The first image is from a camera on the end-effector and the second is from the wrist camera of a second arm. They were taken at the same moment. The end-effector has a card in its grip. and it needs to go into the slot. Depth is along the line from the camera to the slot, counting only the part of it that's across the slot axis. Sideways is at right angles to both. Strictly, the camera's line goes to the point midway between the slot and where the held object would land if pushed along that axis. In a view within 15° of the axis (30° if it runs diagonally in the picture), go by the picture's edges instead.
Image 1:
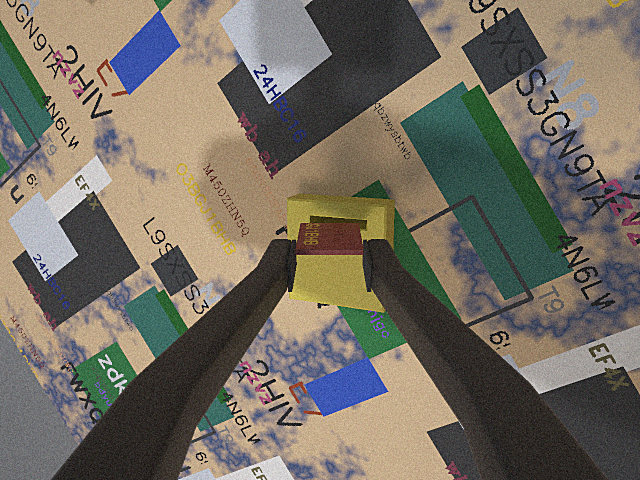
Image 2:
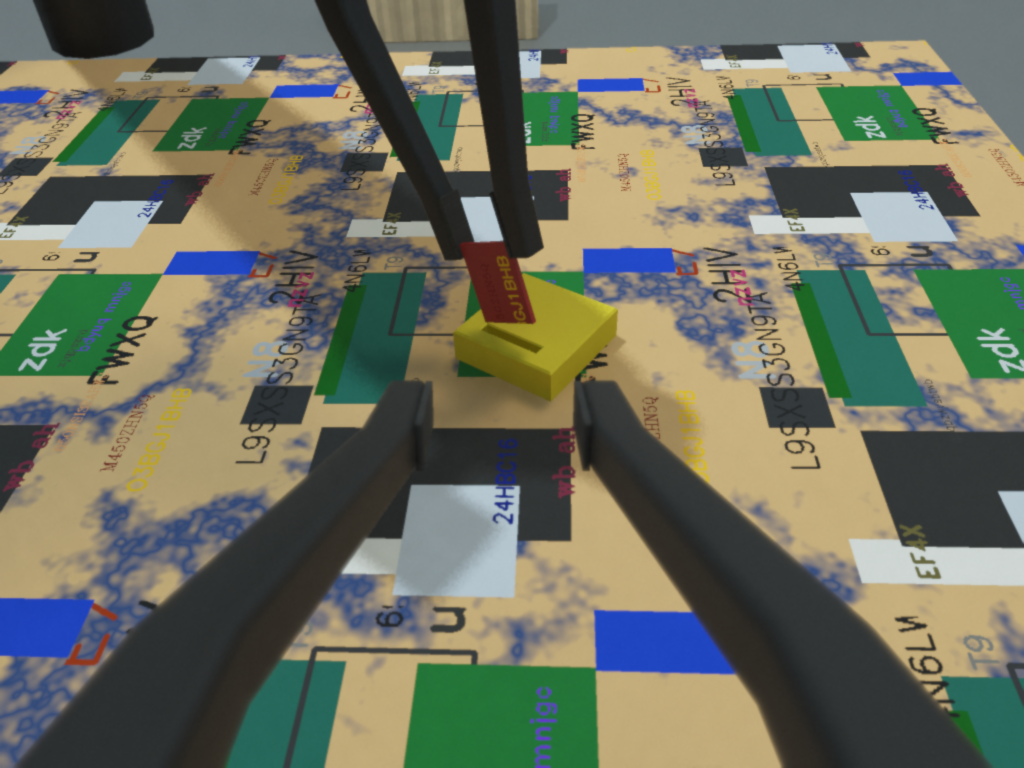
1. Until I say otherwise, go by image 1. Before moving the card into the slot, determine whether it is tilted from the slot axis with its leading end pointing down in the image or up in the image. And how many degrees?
up, 15°
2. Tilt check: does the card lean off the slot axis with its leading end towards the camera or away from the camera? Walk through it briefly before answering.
Leading end at (329, 225)
30 mm back along its center line: (329, 250)
If it were straight, that would be at (299, 243)
The difference has a component of 19.6 px towards the camera
At about 2.48 px/mm, that's 19.6 / 2.48 = 7.9 mm
Its tail end leans asin(7.9 / 30) = 15° that way, so its leading end points away from the camera
Answer: away
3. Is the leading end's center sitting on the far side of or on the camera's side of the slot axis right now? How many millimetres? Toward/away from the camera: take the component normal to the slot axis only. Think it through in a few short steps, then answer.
Image 1: leading end at (329, 225), slot at (337, 222)
Image 2: leading end at (510, 322), slot at (511, 337)
Let g be the gap along the axis, d the offset away from image 1's camera, and s the offset downward in image 1
s ≈ -0.7 mm
In image 1 it looks 3.3 mm out along the axis: 0.41 g + 0.91 d = 3.3
In image 2 it looks 5.7 mm out along the axis: 0.78 g - 0.05 d + 0.63 s = 5.7
Solving: g = 7.9 mm, d = 0.1 mm
Answer: far side, 0.1 mm
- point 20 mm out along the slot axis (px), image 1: (319, 233)
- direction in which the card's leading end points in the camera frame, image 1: [0.00, -0.33, 0.95]
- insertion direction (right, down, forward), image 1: [0.36, -0.24, 0.90]
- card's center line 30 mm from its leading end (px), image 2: (486, 247)
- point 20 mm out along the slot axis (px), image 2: (509, 294)
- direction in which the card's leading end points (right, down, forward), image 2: [0.29, 0.87, 0.41]
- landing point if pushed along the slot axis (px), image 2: (511, 338)
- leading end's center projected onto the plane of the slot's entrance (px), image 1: (336, 221)
